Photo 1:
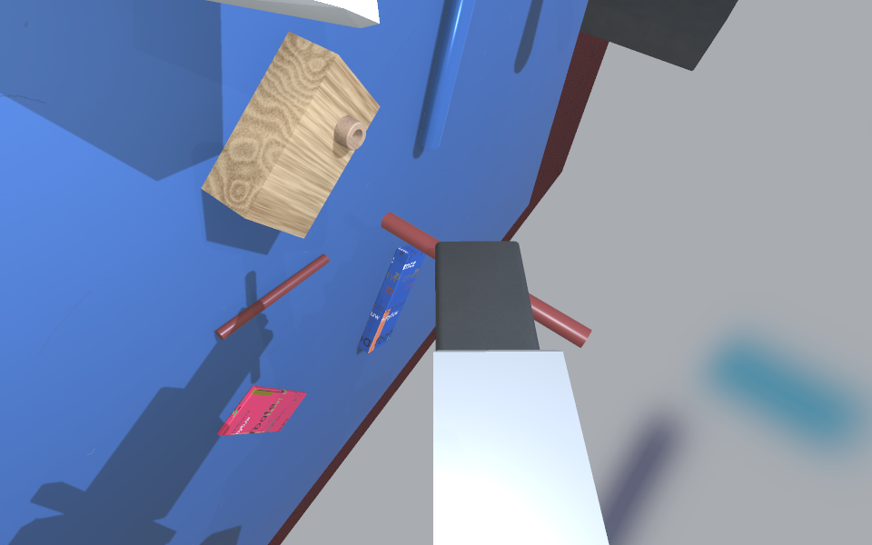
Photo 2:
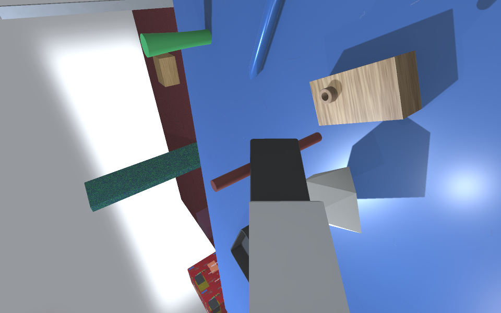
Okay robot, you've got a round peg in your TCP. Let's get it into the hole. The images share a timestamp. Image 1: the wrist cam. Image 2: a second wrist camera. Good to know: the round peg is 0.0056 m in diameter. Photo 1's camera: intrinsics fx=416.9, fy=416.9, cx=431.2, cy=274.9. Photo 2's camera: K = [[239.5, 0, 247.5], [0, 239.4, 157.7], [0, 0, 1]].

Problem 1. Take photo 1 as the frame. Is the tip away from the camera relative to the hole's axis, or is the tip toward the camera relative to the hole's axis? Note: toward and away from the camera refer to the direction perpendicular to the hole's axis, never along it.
toward

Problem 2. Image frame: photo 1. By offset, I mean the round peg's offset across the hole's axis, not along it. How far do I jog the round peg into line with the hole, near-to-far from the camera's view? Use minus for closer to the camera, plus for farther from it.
+19 mm

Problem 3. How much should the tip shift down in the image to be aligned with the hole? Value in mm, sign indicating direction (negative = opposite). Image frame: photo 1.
-19

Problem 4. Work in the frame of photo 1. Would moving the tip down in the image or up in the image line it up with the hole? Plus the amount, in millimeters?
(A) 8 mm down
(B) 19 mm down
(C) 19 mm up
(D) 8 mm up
C
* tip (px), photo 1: [386, 220]
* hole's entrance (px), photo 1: [357, 136]
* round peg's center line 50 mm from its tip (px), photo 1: [529, 305]
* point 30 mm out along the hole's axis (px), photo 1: [422, 171]
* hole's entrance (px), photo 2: [324, 96]
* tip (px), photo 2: [317, 136]
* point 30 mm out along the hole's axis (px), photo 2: [293, 108]
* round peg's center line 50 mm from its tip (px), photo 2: [245, 171]
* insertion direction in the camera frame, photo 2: [0.81, -0.36, 0.46]
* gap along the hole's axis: 36 mm
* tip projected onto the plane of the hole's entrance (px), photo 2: [356, 118]
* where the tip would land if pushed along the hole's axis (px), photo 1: [302, 169]

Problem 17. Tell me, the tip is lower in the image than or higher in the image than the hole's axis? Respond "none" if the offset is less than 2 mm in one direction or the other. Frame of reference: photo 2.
lower

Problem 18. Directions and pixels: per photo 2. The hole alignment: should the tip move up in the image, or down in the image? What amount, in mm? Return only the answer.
up, 21 mm
